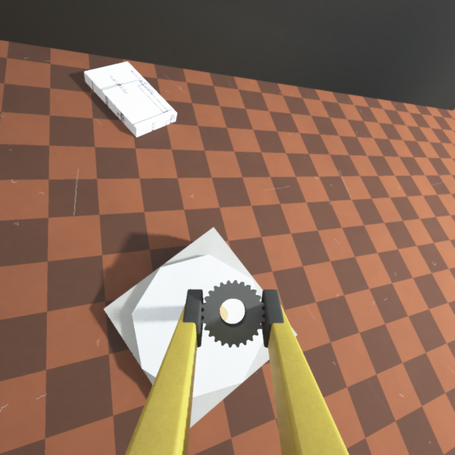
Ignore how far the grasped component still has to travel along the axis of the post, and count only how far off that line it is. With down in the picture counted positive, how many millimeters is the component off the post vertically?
-6.2 mm

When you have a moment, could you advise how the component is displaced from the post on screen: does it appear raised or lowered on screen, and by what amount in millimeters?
Raised, 6.2 mm

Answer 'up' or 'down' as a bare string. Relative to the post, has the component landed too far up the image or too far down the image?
up

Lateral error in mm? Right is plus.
5.8 mm
